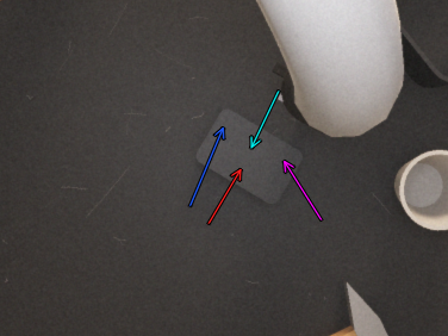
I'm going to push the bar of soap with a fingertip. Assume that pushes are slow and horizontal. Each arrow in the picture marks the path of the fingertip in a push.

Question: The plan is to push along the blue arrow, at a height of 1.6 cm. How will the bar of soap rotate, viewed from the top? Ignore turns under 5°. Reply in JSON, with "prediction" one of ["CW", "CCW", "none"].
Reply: {"prediction": "CW"}

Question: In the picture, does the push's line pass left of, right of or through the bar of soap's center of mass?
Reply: Left of it
